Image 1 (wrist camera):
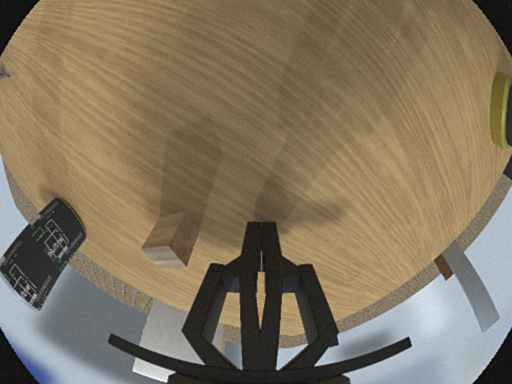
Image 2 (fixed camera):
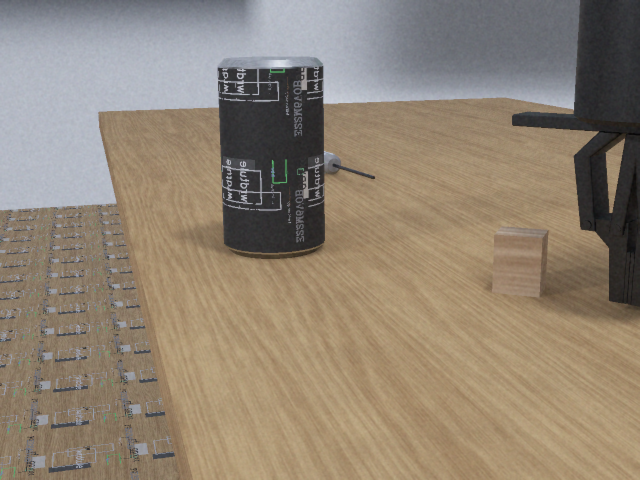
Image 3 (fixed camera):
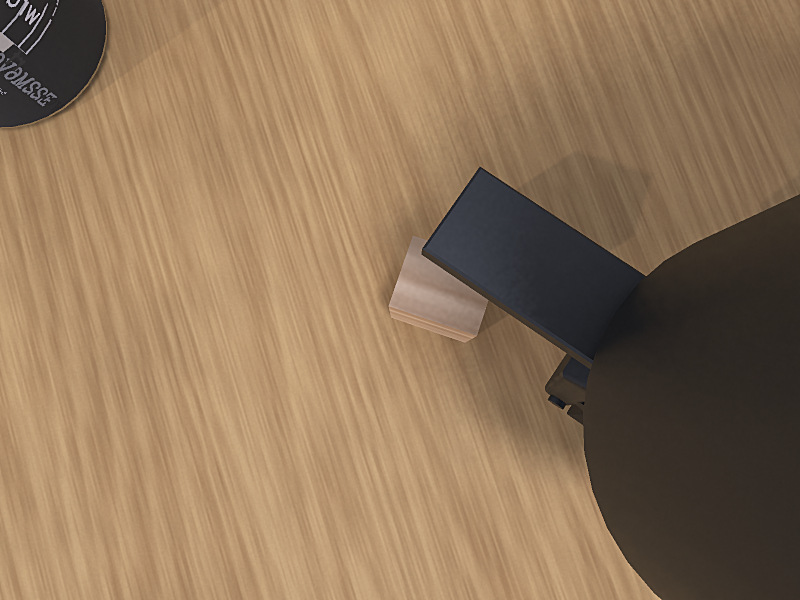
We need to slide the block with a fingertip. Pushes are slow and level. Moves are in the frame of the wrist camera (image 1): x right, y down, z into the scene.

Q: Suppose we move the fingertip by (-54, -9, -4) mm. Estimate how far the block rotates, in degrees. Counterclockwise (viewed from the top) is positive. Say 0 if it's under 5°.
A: 17
